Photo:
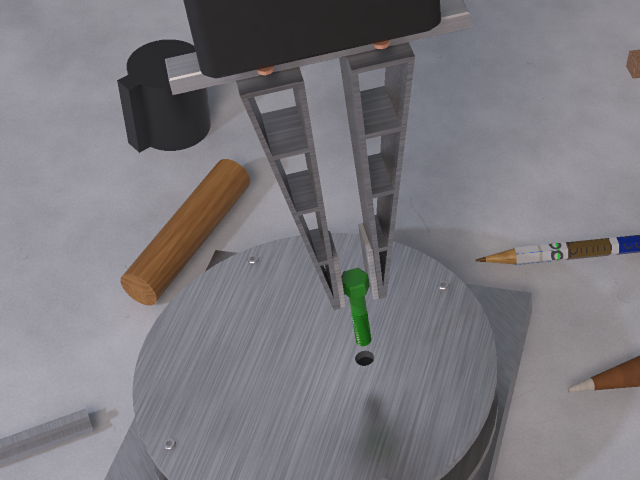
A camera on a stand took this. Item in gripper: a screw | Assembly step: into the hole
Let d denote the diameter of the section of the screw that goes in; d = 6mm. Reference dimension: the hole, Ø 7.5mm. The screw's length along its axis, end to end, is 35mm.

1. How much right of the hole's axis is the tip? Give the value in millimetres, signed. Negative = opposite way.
0.6

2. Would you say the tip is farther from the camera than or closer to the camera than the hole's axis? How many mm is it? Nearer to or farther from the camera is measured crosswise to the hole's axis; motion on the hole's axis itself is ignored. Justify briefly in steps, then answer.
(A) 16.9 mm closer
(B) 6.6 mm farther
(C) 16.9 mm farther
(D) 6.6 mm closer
Tip at (363, 340), hole at (364, 358)
Gap along the axis ≈ 18.3 mm
Pushed straight in, it lands at (368, 371)
Its miss has a component of 13.6 px closer to the camera
Scale that way ≈ 2.05 px/mm
Offset = 13.6 / 2.05 = 6.6 mm
Final answer: D

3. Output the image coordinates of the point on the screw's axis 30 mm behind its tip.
(355, 286)

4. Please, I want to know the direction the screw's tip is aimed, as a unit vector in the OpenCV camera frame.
[0.12, 0.70, 0.70]

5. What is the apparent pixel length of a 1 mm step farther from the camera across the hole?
2.0
